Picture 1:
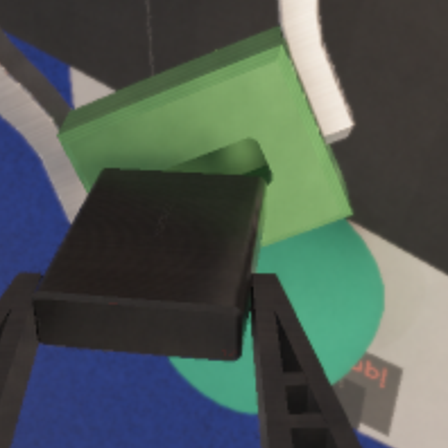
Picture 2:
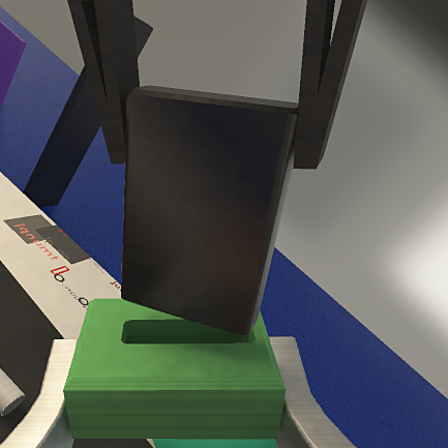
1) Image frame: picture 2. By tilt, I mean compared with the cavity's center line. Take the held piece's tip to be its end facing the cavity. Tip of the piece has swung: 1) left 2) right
1
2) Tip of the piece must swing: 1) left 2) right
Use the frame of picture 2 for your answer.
2
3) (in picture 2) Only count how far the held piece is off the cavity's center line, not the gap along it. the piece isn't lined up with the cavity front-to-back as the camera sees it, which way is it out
forward, toward the camera
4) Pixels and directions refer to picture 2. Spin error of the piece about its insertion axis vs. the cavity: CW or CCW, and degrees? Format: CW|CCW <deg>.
CW 24
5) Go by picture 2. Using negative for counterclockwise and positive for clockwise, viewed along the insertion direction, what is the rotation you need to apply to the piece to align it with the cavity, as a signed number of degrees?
-24°
